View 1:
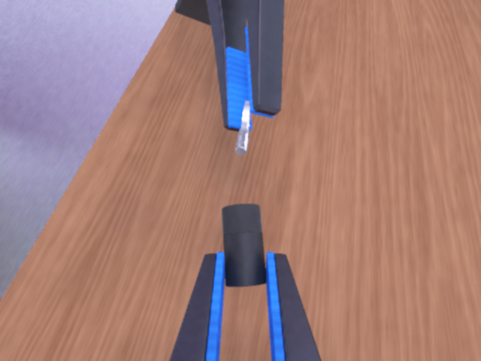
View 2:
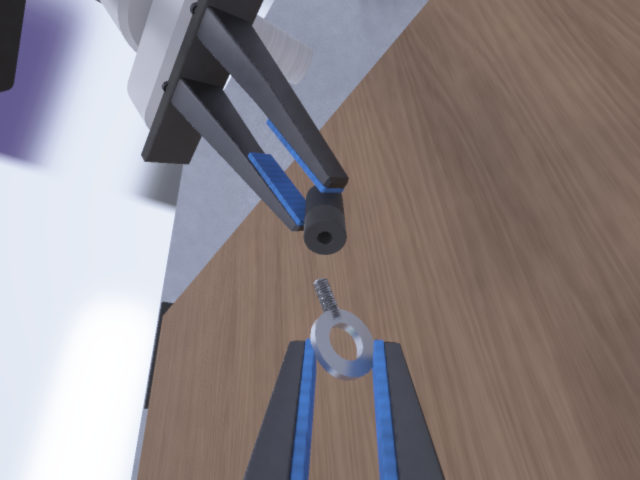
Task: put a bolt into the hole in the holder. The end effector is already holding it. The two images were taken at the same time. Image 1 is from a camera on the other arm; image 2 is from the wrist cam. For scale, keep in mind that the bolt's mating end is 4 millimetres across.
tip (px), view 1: [240, 151]
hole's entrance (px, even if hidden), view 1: [240, 206]
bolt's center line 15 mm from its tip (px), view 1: [245, 125]
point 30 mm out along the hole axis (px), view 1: [234, 123]
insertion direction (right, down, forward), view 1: [0.07, 0.96, -0.27]
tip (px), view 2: [320, 281]
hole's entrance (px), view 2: [325, 238]
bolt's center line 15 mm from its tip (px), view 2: [341, 337]
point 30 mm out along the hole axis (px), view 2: [326, 311]
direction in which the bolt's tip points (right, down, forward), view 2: [-0.33, -0.80, 0.51]
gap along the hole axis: 18.8 mm
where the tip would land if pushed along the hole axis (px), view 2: [320, 240]
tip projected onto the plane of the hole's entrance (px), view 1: [244, 206]
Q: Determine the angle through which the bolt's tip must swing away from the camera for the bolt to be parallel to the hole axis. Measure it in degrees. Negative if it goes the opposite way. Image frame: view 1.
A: +30
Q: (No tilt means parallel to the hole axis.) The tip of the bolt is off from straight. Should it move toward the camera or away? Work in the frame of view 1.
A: away
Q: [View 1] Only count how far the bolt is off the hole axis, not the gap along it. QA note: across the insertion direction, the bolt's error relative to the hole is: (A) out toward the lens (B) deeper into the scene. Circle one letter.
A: A
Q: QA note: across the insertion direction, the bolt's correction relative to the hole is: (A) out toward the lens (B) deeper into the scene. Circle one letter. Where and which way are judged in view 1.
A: B
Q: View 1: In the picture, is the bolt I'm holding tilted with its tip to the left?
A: Yes
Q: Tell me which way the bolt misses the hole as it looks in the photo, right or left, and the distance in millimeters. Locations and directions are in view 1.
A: Right, 1.3 millimeters
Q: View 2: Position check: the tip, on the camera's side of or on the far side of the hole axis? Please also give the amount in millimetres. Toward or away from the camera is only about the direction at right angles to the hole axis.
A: 0.6 mm to the far side
